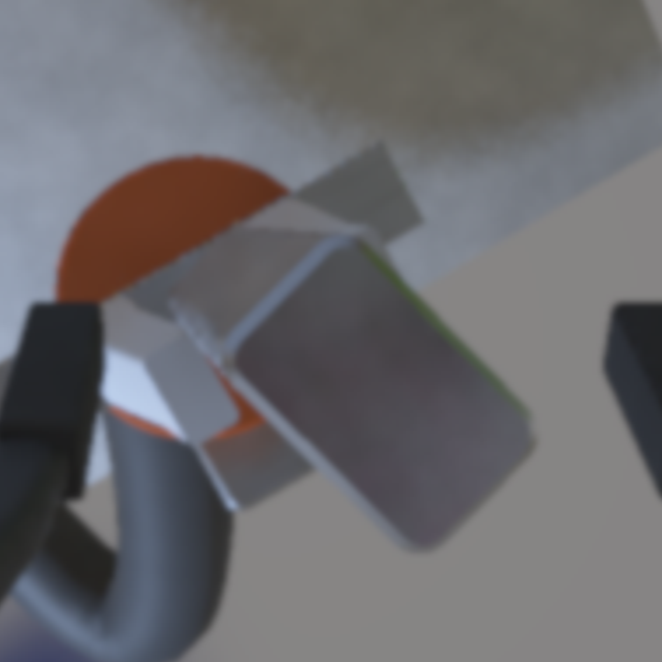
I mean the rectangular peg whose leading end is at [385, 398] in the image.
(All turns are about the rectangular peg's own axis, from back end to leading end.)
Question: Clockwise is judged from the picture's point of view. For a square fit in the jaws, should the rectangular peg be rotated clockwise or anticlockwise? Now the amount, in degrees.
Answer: Clockwise, 15 degrees

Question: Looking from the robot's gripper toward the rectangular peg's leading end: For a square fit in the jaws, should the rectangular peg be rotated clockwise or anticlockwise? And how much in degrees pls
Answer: Anticlockwise, 15 degrees
